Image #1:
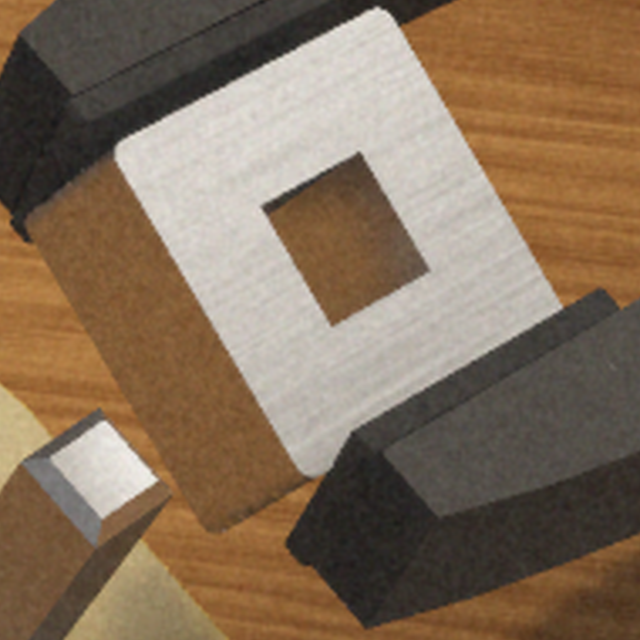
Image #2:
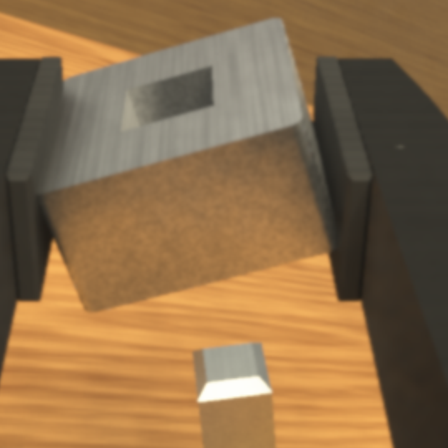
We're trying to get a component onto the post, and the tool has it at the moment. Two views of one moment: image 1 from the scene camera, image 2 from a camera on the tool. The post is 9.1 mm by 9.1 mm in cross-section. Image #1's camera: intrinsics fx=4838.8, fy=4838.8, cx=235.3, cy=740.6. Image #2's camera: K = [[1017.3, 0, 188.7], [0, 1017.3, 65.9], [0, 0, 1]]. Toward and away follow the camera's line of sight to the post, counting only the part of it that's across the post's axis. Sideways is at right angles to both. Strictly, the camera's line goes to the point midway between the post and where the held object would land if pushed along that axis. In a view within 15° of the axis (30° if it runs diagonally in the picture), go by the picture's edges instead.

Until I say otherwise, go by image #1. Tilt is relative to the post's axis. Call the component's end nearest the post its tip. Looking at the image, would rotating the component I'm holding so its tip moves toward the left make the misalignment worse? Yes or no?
Yes
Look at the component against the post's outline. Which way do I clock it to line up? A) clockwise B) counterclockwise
B
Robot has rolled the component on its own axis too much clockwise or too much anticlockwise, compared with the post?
clockwise
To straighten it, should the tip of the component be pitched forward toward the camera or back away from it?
The tip should be pitched forward toward the camera.
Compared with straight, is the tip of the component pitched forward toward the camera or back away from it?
The tip is pitched back away from the camera.
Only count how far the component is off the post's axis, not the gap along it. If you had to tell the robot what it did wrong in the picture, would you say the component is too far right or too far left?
I'd say it's too far right.
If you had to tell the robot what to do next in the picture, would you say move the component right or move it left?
I'd say move it left.
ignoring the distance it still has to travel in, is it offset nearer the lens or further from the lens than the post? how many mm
further from the lens, 2 mm
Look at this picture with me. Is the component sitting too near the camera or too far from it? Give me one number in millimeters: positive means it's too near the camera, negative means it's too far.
-2 mm
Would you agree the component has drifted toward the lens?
No
